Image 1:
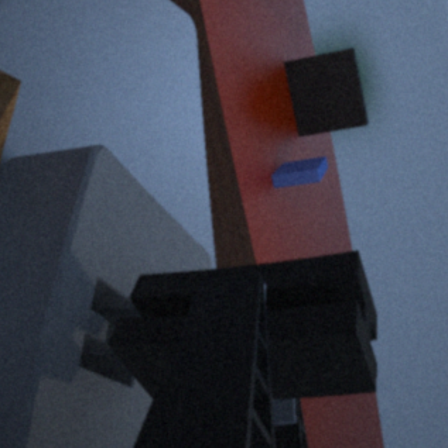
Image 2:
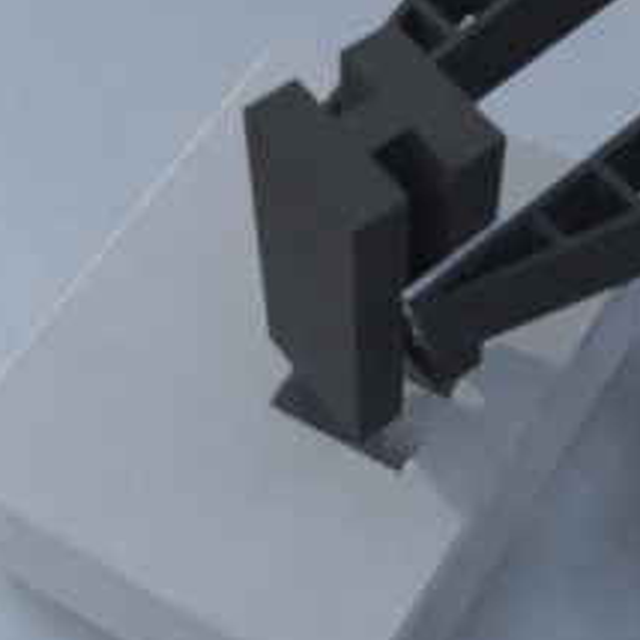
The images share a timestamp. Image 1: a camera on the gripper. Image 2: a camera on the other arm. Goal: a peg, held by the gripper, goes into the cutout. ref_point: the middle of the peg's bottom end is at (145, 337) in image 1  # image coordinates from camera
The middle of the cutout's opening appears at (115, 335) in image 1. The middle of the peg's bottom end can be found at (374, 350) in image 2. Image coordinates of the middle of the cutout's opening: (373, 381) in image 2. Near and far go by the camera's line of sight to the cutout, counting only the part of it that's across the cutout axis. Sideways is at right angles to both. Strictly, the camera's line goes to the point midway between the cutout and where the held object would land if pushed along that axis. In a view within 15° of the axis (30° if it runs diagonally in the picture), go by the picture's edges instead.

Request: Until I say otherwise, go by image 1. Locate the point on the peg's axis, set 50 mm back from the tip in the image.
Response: (311, 328)
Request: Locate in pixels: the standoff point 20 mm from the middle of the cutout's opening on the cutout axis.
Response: (172, 338)
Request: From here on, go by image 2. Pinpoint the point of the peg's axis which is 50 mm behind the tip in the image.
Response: (373, 184)
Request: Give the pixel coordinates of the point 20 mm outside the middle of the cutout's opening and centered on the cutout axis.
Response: (373, 321)
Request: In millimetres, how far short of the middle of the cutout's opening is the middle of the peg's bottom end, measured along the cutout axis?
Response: 11 mm
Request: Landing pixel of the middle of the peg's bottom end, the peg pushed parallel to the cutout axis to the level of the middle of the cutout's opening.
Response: (373, 381)
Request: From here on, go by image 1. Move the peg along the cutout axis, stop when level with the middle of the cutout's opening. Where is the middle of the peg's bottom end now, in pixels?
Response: (115, 335)
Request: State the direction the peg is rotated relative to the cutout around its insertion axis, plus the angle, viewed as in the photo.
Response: clockwise, 22°
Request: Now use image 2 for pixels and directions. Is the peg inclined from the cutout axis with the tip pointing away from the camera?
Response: yes
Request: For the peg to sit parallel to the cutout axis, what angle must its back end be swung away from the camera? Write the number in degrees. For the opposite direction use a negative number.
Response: 2
